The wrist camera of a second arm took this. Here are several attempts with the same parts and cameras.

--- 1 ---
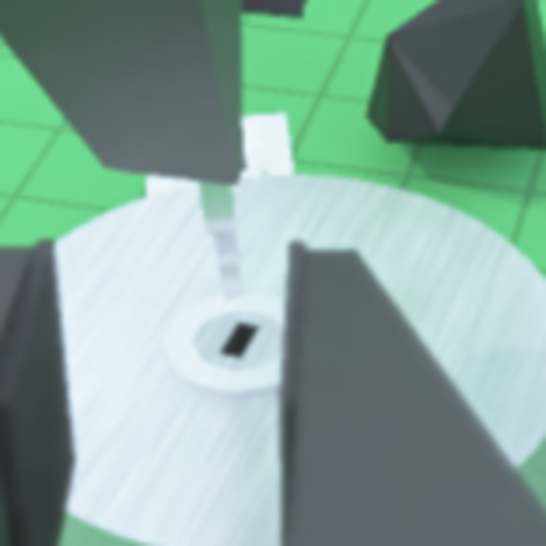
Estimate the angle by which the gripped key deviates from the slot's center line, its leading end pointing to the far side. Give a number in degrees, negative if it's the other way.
6

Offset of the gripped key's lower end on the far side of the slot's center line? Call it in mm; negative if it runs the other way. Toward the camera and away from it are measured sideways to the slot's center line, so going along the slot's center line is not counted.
-2

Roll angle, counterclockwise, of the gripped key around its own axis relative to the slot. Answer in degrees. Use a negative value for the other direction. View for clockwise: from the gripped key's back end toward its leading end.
25

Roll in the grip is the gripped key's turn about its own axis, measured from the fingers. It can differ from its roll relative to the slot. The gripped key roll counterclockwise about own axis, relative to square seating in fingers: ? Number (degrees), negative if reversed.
21
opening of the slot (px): (239, 340)
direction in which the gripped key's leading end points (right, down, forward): [0.05, 0.64, 0.76]

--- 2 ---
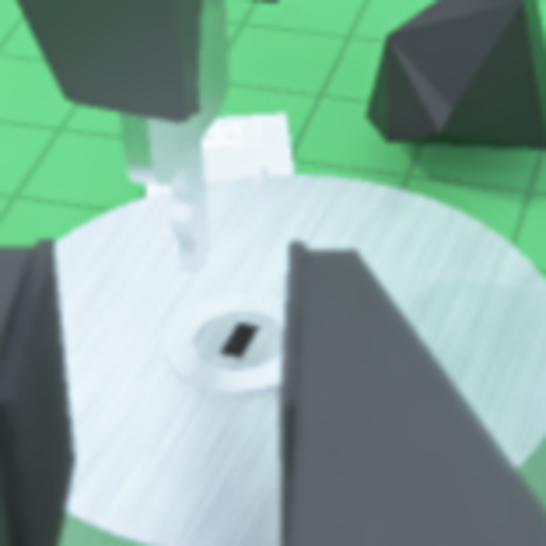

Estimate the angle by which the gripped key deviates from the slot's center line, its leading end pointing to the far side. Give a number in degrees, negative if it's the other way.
0

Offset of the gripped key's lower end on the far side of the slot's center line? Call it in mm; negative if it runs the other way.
9

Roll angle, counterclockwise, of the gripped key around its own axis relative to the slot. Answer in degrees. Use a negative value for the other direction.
0
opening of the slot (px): (239, 340)
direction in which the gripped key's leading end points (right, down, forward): [0.01, 0.73, 0.68]

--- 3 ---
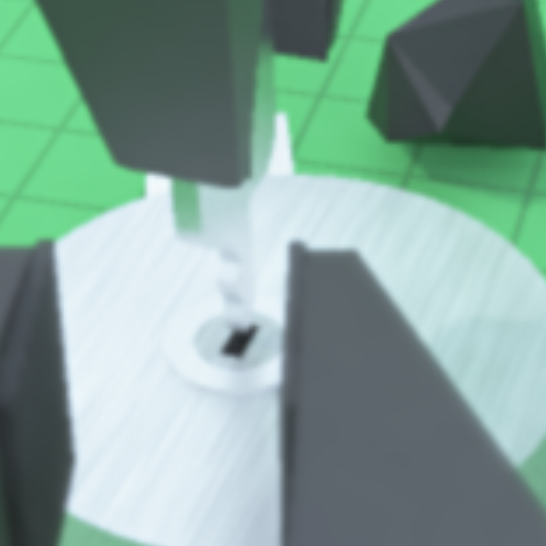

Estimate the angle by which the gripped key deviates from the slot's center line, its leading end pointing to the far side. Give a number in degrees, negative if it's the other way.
0

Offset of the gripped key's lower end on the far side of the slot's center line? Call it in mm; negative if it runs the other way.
0

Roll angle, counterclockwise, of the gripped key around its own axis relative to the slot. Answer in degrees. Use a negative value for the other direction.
0

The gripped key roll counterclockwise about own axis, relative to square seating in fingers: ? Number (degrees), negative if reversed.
0
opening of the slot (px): (239, 340)
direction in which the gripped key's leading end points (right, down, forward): [0.01, 0.73, 0.68]

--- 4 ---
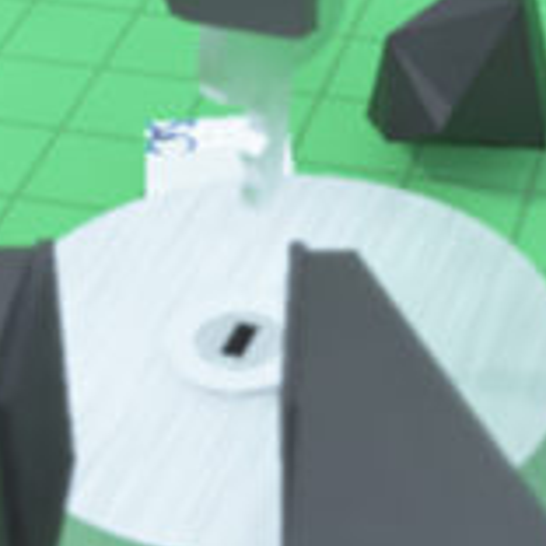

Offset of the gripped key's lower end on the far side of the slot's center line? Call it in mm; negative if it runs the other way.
-1

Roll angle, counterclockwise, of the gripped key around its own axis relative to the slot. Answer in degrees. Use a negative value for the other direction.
-14
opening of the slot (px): (239, 340)
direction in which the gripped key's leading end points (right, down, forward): [-0.13, 0.72, 0.68]
